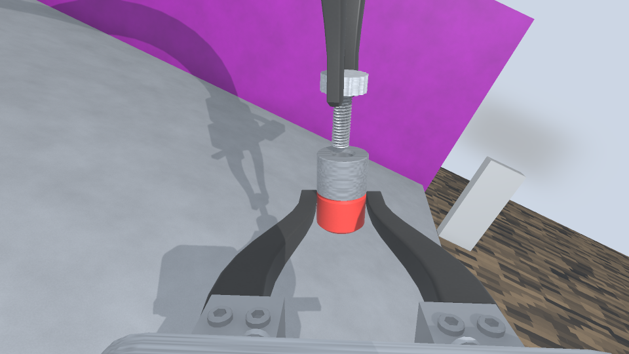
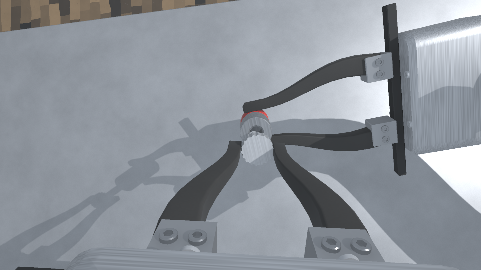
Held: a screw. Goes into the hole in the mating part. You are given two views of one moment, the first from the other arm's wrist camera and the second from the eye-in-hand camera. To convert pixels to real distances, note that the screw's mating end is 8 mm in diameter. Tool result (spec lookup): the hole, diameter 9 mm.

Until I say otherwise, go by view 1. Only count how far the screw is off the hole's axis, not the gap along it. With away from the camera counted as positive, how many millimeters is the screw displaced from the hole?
2.2 mm
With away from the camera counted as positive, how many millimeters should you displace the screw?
-2.2 mm
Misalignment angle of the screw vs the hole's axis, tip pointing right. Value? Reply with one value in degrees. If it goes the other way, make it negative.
-1
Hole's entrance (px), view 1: (342, 153)
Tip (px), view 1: (340, 145)
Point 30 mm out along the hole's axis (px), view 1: (345, 82)
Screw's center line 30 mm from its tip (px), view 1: (344, 74)
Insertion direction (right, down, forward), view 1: [0.00, 0.92, 0.39]
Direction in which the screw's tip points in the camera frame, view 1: [-0.02, 0.90, 0.44]
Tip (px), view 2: (253, 136)
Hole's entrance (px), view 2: (256, 133)
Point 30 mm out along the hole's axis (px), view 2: (257, 147)
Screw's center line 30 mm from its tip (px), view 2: (257, 150)
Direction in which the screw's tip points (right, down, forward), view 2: [-0.03, -0.27, 0.96]
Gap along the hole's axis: 2.8 mm
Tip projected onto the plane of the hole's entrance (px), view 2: (253, 135)
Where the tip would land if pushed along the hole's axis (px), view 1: (340, 151)
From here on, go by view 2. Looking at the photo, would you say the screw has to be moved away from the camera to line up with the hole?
No
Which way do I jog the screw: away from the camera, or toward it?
toward
